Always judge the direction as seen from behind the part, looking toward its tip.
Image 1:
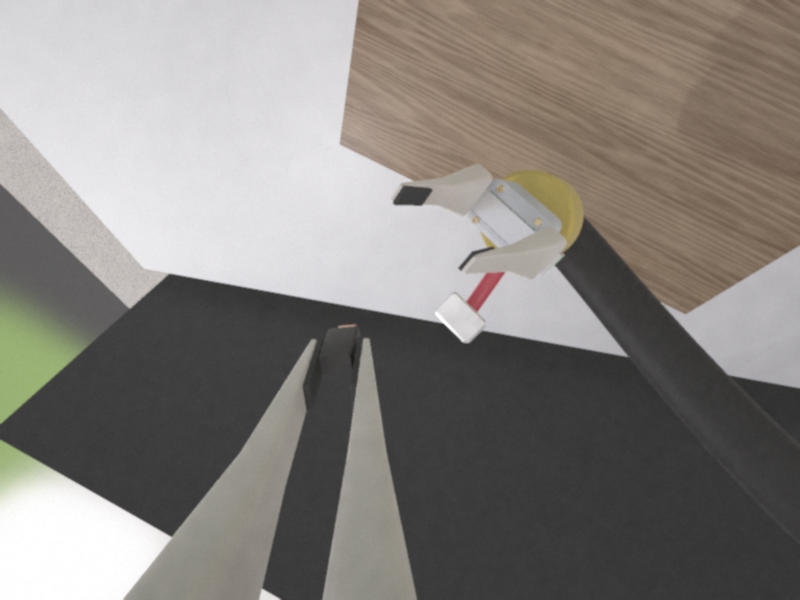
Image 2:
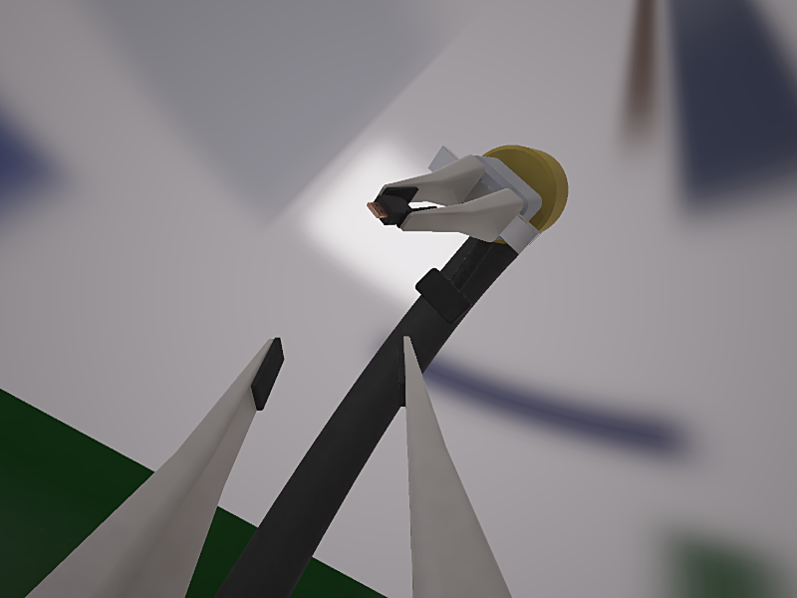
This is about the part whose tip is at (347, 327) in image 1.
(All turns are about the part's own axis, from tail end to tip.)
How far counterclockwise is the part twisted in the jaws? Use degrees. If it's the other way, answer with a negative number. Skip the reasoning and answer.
+5
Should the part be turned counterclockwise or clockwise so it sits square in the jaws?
clockwise
